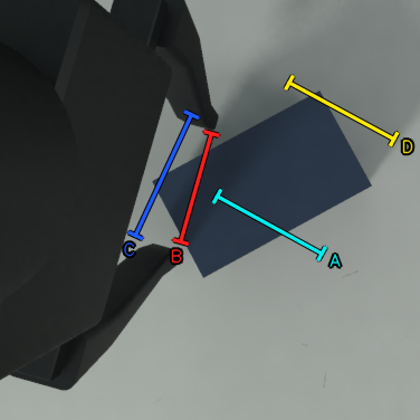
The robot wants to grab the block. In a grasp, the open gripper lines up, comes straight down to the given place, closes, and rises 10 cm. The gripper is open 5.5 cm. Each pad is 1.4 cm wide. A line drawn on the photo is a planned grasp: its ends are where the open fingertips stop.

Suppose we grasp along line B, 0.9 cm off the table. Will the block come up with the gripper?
No.
